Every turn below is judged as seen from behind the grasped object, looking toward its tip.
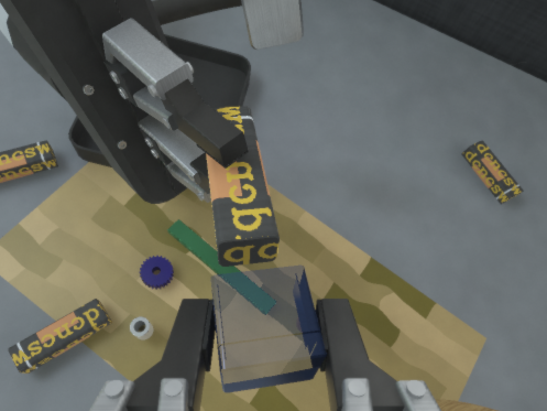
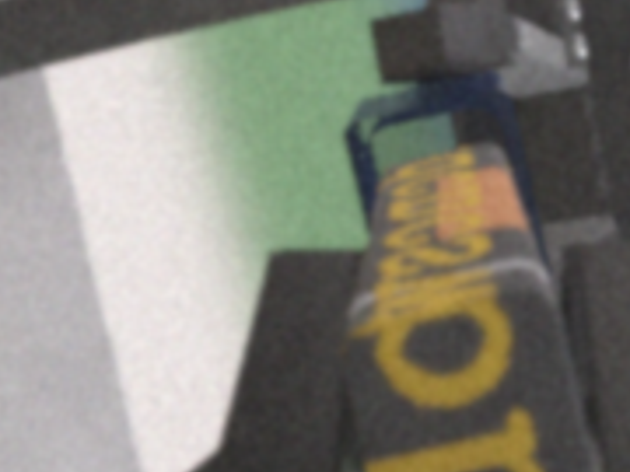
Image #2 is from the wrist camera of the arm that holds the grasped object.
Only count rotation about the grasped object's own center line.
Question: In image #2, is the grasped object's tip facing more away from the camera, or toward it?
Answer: away
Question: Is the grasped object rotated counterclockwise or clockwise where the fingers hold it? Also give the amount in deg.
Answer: counterclockwise, 12 deg
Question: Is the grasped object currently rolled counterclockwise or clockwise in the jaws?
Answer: counterclockwise
